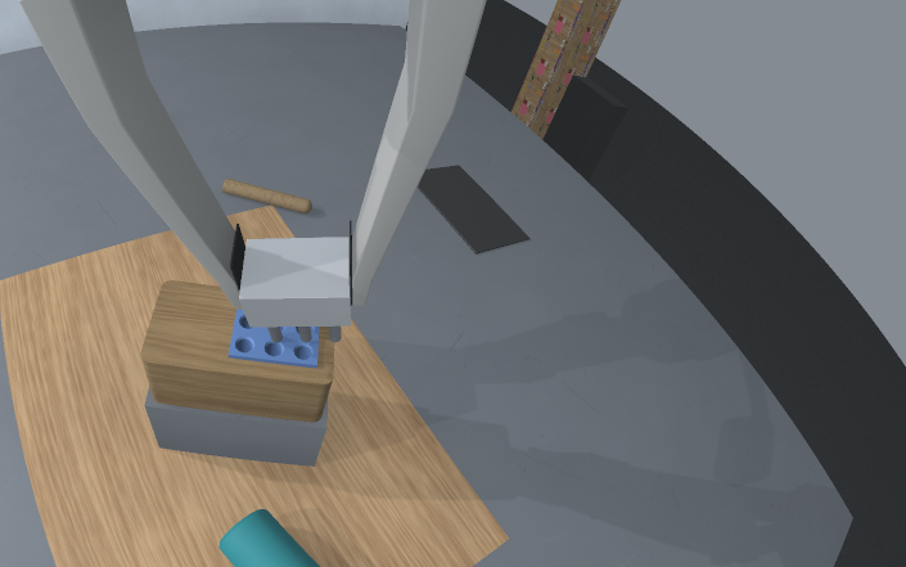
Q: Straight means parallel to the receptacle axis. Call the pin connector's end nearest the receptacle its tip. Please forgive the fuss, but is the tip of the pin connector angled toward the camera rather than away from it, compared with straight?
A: No

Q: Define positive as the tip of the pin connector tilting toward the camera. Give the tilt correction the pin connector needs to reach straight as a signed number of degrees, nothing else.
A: 11

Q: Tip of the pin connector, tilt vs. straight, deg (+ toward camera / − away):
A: -11°

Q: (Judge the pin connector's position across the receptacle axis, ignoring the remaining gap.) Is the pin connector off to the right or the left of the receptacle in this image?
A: The right

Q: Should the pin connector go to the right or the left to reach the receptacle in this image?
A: The left

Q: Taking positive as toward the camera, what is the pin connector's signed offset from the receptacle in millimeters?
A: -5.3 mm

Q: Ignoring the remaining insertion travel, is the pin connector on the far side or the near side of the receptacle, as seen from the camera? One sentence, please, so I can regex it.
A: It is on the far side.

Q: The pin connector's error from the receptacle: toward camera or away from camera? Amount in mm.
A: Away from camera, 5.3 mm.

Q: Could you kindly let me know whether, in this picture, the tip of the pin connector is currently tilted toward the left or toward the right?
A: The tip is tilted toward the right.

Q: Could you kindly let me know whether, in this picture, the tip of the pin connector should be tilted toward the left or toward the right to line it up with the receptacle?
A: The tip should be tilted toward the left.

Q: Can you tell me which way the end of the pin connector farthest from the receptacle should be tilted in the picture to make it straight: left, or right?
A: Right
